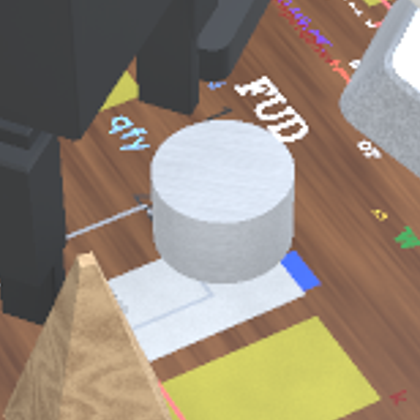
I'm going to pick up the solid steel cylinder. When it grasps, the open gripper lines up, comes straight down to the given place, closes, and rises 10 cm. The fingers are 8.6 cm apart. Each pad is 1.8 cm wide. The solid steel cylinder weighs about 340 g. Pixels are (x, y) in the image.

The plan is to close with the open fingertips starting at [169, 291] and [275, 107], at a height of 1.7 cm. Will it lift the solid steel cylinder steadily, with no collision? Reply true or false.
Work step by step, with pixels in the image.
Way in: clear.
The fingers overlap it by 1.1 cm from their tips.
Width at the pads: 4.4 cm
Once gripped, the pads press on it head-on.
Weight: about 340 g
Center of mass: [222, 201], 0.1 cm horizontally from the middle of where it's gripped
The pads can hold that.
Answer: true
